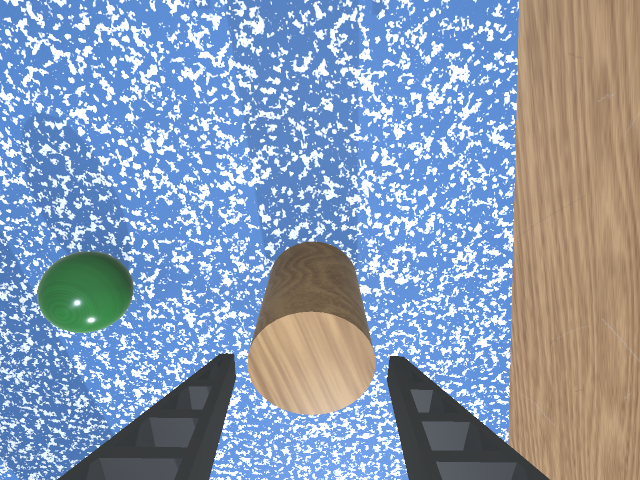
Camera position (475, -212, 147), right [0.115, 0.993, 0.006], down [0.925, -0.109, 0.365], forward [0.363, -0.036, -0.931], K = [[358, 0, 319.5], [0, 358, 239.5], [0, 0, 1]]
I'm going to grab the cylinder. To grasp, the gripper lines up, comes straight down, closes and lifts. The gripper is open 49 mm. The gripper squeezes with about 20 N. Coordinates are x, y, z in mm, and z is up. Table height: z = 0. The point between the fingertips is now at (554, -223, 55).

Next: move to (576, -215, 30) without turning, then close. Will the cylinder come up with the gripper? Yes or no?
No

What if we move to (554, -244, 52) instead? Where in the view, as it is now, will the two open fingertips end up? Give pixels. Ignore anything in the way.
(175, 365) and (324, 367)

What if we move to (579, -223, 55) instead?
(249, 424) and (391, 425)
